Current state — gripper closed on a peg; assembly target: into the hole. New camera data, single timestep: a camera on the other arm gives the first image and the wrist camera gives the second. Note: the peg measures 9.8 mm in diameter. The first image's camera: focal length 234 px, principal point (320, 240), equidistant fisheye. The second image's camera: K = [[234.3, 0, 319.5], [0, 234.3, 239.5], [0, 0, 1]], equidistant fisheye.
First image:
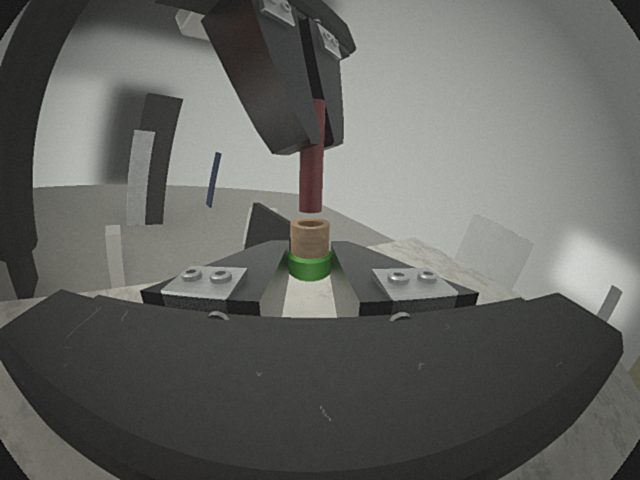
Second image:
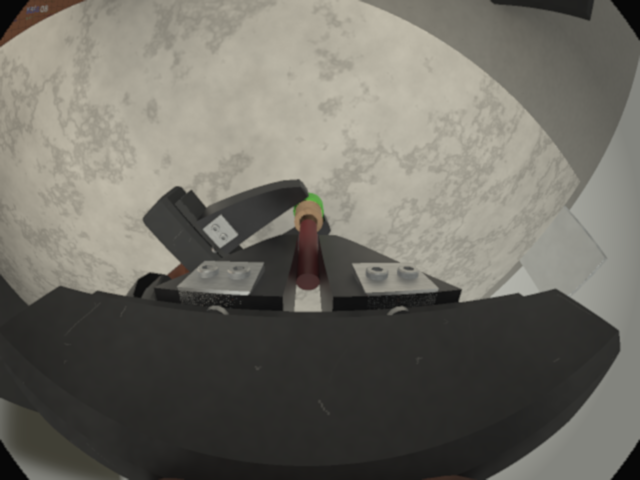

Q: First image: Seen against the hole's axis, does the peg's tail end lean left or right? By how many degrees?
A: 0°
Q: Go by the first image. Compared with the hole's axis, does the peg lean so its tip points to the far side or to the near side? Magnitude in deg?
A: 0°
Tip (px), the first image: (310, 210)
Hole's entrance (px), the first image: (310, 222)
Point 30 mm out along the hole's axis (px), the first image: (311, 151)
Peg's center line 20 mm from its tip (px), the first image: (311, 162)
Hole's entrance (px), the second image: (308, 222)
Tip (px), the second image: (308, 226)
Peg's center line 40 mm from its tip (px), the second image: (307, 273)
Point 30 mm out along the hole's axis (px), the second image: (308, 252)
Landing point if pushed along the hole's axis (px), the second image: (308, 222)
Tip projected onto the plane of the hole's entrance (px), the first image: (310, 222)
